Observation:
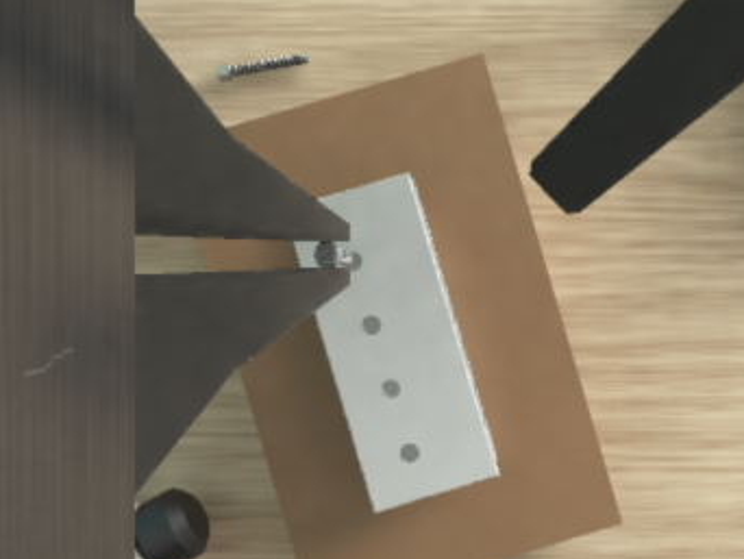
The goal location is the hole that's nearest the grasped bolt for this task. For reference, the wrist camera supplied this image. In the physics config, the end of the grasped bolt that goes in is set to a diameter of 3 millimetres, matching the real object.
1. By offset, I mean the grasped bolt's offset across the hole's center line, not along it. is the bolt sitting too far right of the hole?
yes
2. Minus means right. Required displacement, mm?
0.8 mm
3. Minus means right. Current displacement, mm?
-0.8 mm
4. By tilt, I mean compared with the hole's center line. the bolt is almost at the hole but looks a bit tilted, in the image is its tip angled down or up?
its tip is angled down.
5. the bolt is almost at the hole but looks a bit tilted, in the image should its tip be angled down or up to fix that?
its tip should be angled up.
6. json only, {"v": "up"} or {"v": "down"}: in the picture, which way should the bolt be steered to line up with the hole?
{"v": "down"}
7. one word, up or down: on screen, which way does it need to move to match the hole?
down
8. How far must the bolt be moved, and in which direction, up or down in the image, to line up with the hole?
0.8 mm down
